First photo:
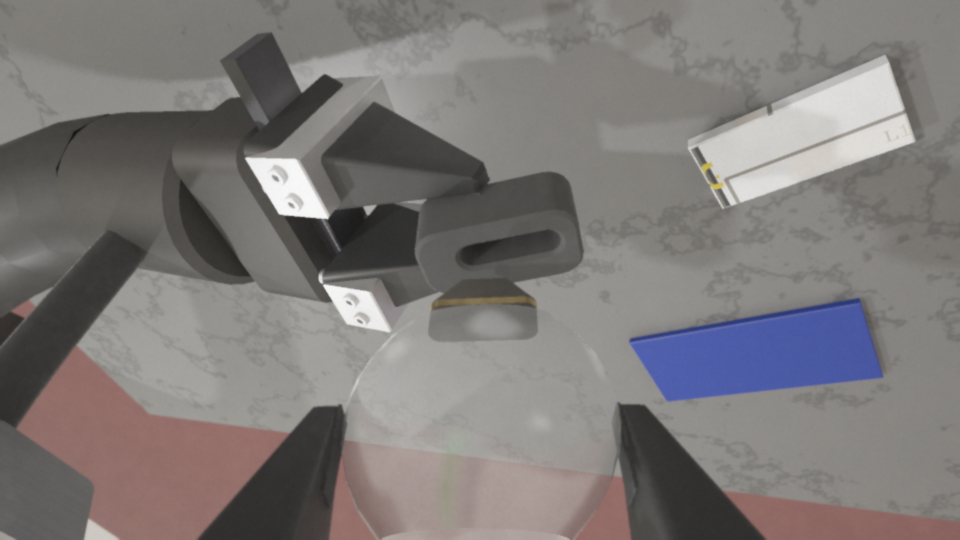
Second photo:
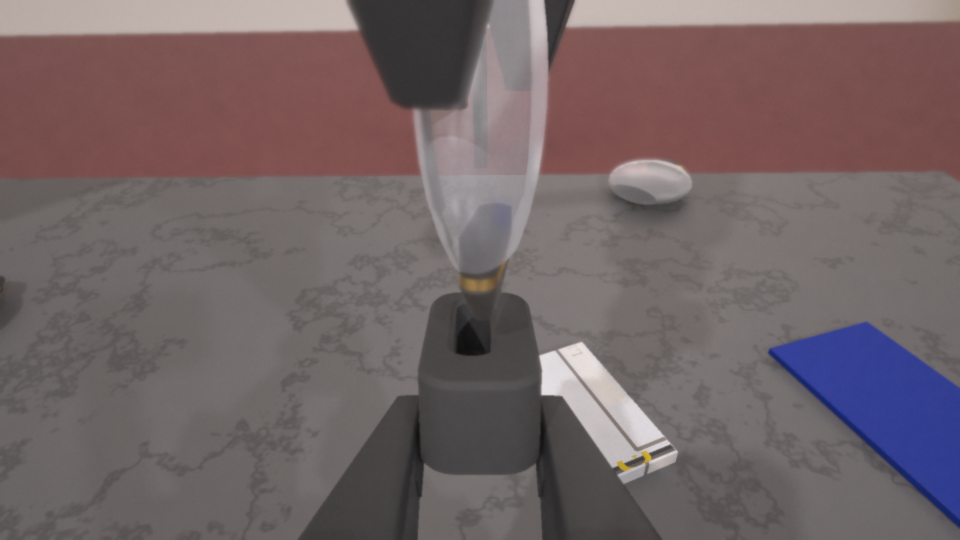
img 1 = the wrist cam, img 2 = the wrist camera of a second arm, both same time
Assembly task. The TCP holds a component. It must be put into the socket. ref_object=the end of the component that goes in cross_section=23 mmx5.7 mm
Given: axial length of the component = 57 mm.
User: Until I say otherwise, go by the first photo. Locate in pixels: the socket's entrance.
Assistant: (509, 250)

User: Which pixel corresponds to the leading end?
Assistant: (484, 283)

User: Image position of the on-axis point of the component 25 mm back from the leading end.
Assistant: (481, 372)

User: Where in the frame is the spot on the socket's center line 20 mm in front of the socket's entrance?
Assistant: (514, 314)

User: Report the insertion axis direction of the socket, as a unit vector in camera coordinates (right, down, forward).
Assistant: [-0.01, -0.68, 0.74]

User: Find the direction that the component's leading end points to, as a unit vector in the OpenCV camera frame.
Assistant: [0.03, -0.68, 0.73]

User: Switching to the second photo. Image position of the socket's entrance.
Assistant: (472, 323)

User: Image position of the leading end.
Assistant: (487, 305)

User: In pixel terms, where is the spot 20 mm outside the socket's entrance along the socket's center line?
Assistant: (472, 216)

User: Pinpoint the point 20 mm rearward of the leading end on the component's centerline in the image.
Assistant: (487, 188)

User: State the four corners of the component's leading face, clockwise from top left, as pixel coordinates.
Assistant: (484, 291), (500, 292), (491, 321), (473, 319)

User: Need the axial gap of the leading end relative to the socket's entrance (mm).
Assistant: 6.3

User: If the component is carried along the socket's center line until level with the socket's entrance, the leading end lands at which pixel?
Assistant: (487, 339)

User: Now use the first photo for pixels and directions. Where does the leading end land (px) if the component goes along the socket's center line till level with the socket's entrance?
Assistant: (484, 264)

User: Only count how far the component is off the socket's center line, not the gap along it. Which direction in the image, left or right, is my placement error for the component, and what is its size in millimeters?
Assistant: Left, 6.1 mm

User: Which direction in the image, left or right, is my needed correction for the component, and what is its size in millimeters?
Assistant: Right, 6.1 mm

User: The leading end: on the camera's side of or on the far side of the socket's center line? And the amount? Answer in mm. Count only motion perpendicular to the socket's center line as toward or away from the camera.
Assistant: 3.9 mm to the far side

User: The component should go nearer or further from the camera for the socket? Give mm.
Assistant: Nearer, 3.9 mm.

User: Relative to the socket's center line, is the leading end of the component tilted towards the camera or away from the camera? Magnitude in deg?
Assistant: 0°

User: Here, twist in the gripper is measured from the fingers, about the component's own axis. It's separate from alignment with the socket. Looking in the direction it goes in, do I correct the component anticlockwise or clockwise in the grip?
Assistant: clockwise

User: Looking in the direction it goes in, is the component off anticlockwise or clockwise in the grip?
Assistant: anticlockwise

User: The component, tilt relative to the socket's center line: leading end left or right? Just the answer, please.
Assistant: Right

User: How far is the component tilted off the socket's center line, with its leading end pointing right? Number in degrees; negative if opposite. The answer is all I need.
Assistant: 2

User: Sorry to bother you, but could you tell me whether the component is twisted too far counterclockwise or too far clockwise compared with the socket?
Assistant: Clockwise

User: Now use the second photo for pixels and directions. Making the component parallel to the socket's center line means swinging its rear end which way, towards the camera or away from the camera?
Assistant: Away
